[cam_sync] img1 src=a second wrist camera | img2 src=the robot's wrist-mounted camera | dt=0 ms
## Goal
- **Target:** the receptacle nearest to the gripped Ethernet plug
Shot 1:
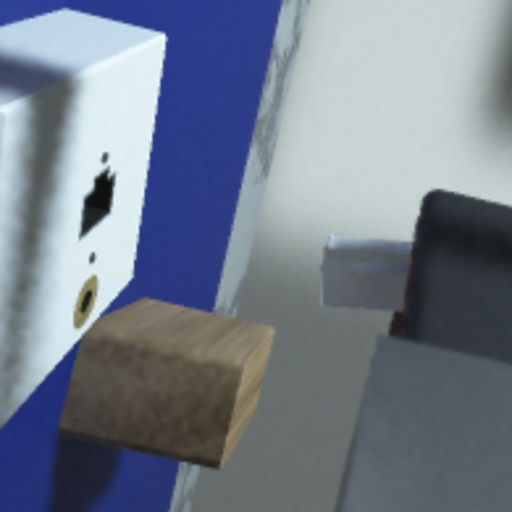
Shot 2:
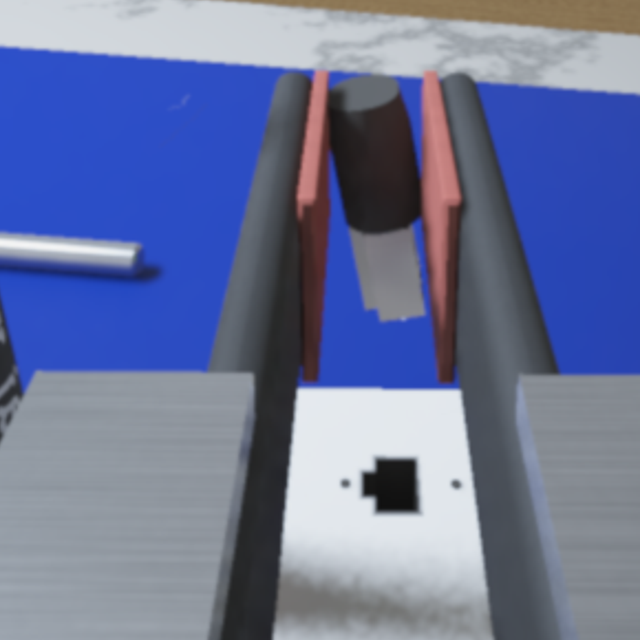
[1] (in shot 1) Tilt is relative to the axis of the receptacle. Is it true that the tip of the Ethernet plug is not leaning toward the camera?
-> Yes

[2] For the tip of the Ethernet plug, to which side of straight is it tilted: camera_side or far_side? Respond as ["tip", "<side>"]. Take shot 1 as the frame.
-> ["tip", "far_side"]

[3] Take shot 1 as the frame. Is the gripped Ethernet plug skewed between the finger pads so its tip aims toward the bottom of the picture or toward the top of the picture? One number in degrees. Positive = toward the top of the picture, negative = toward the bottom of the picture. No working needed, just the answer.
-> -10.0

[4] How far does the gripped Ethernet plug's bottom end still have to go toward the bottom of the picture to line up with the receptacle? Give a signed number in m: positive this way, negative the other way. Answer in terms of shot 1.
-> -0.0021

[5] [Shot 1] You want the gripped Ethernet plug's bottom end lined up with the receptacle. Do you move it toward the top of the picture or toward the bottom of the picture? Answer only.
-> up

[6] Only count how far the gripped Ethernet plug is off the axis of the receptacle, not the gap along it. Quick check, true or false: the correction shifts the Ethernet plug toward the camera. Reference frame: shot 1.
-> False

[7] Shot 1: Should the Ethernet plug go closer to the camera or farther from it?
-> Farther

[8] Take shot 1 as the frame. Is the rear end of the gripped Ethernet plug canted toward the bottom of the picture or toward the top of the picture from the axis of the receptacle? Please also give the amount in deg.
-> up, 8.7°

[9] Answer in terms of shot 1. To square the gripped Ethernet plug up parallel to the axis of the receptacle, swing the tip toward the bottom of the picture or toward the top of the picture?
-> up
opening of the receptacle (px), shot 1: [97, 205]
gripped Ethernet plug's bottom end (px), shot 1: [326, 271]
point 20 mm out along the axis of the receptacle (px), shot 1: [215, 232]
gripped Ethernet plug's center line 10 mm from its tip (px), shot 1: [385, 276]
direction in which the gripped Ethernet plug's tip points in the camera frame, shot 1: [-1.00, -0.08, 0.00]
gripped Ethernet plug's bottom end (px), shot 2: [401, 296]
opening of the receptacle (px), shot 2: [396, 484]
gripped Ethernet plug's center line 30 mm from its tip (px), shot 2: [367, 117]
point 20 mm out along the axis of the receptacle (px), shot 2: [398, 386]
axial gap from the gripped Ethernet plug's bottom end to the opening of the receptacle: 0.0400 m
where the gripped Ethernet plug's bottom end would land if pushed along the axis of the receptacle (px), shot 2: [398, 505]
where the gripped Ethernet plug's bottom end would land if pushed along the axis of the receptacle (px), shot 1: [86, 215]
